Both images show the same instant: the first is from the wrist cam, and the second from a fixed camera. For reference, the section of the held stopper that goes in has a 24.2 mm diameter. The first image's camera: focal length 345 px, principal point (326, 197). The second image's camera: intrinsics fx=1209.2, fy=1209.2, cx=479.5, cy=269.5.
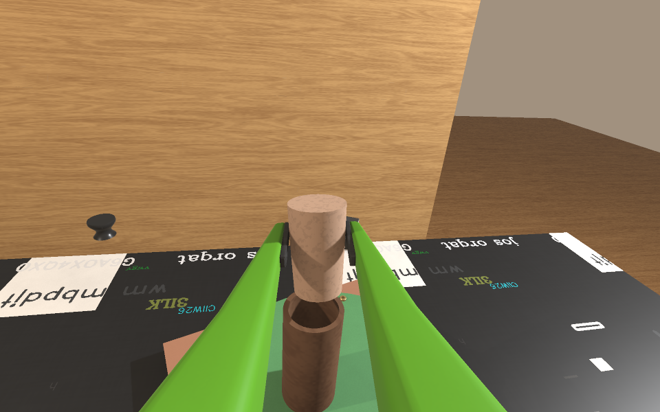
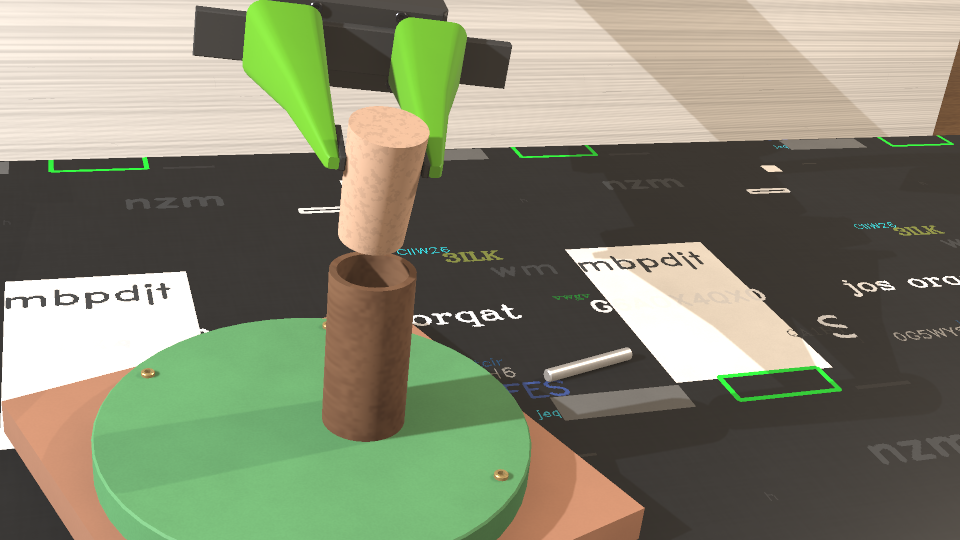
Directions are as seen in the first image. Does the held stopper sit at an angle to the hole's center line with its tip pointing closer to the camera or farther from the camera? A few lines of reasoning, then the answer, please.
Tip at (318, 288)
30 mm back along its center line: (317, 228)
If it were straight, that would be at (322, 234)
The difference has a component of 5.9 px farther from the camera
At about 1.23 px/mm, that's 5.9 / 1.23 = 4.8 mm
Its rear end leans asin(4.8 / 30) = 9° that way, so its tip points closer to the camera
So: closer

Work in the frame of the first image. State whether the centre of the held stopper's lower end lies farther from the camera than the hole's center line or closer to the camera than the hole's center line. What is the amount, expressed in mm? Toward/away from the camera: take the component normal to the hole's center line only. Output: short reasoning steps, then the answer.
The first image: tip at (318, 288), hole at (313, 308)
The second image: tip at (371, 235), hole at (373, 270)
Let g be the gap along the axis, d the offset away from the first image's camera, and s the offset to the right in the first image
s ≈ 1.4 mm
In the first image it looks 9.0 mm out along the axis: 0.72 g + 0.7 d = 9.0
In the second image it looks 11.5 mm out along the axis: 0.89 g - 0.46 d - 0.03 s = 11.5
Solving: g = 12.8 mm, d = -0.3 mm
So: closer, 0.3 mm

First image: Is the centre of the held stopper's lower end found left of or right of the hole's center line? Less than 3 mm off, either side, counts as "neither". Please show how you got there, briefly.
Tip at (318, 288), hole at (313, 308)
Gap along the axis ≈ 12.8 mm
Pushed straight in, it lands at (316, 309)
Its miss has a component of 2.9 px right
Scale that way ≈ 2.07 px/mm
Offset = 2.9 / 2.07 = 1.4 mm
So: neither

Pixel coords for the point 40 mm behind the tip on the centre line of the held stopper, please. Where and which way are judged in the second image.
(388, 132)

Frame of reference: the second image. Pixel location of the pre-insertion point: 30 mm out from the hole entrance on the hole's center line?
(378, 189)

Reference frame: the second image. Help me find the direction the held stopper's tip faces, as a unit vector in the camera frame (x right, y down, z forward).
[-0.19, 0.80, 0.57]

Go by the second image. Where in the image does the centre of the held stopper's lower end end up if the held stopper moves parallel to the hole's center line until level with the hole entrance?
(368, 269)

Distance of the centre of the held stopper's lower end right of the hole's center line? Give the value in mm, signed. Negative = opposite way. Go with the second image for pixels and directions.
-1.4

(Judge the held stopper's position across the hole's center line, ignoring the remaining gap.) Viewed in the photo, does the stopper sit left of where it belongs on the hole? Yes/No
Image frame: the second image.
Yes

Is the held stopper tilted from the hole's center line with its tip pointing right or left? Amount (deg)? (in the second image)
left, 5°

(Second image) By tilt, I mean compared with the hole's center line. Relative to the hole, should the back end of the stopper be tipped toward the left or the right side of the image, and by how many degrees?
Toward the left side, 5 degrees
